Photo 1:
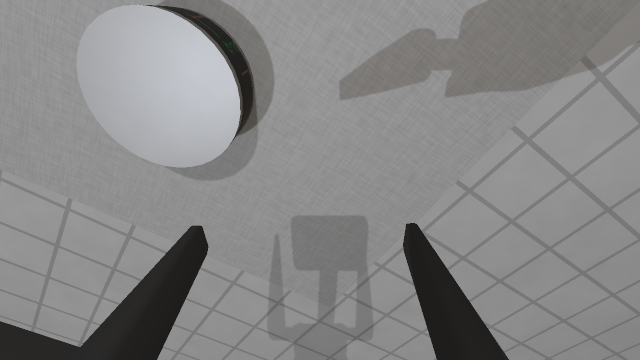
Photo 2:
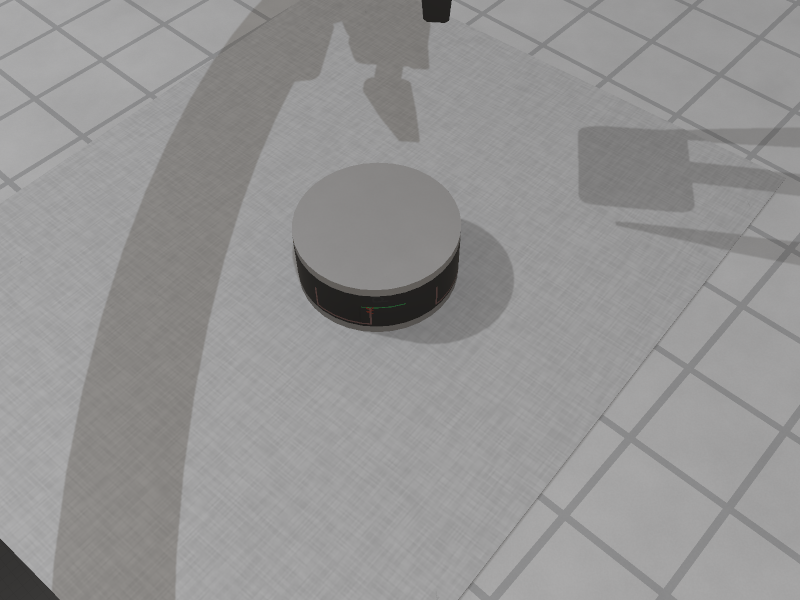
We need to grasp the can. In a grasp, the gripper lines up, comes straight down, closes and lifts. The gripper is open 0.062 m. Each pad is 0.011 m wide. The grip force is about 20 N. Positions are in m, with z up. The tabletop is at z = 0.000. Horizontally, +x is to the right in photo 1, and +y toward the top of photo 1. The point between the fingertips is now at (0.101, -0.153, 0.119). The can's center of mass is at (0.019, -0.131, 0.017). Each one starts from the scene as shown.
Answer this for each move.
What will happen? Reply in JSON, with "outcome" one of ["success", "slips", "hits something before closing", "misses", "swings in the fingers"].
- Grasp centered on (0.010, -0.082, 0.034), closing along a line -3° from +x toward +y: {"outcome": "misses"}
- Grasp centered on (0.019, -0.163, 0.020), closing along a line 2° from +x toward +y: {"outcome": "hits something before closing"}
